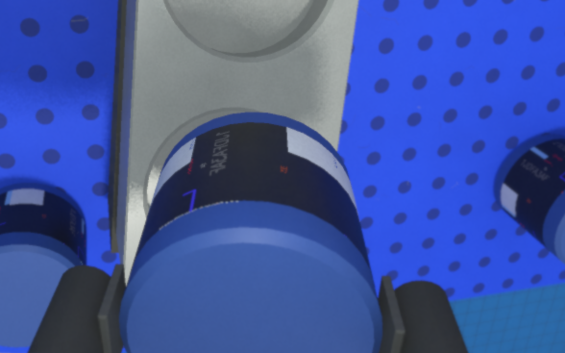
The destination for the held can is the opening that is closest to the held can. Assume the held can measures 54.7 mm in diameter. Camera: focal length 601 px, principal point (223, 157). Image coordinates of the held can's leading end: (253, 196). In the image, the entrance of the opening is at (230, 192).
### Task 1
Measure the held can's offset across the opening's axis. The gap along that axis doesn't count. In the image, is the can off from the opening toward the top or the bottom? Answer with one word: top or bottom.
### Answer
top

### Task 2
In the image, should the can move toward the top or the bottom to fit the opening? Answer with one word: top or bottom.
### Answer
bottom

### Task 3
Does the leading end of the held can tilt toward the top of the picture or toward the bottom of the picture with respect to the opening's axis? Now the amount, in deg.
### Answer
up, 13°

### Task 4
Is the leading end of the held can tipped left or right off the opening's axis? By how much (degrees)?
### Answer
right, 16°

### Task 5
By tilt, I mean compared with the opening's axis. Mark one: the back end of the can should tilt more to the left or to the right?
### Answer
right

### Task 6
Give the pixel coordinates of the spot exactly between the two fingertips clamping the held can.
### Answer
(250, 299)

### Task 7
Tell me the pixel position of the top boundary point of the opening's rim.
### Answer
(230, 112)

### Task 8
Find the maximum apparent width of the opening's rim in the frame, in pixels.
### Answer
165 px

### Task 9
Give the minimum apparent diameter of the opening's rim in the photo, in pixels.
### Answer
151 px

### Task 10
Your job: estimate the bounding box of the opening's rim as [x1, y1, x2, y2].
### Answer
[147, 112, 308, 267]

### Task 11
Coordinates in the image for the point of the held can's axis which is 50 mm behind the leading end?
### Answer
(249, 323)

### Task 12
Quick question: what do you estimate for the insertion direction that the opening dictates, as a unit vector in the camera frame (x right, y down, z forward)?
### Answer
[-0.22, -0.27, 0.94]

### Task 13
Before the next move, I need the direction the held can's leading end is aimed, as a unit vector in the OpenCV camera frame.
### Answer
[0.06, -0.49, 0.87]

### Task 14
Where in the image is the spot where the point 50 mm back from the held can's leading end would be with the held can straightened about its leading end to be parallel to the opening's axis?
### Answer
(318, 275)

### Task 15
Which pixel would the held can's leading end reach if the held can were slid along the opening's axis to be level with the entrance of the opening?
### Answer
(221, 156)
